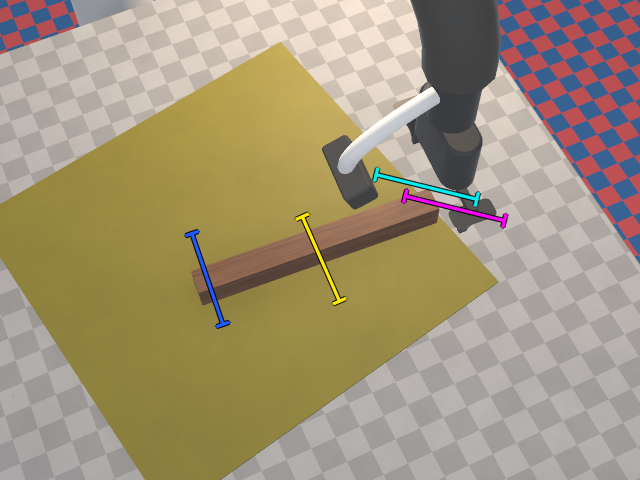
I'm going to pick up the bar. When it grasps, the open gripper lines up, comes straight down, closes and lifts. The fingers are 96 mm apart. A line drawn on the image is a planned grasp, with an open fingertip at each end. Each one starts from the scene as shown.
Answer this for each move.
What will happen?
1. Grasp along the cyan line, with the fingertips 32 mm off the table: The fingers miss it, and close on air.
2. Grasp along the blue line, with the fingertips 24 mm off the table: It's held firmly, and lifts cleanly.
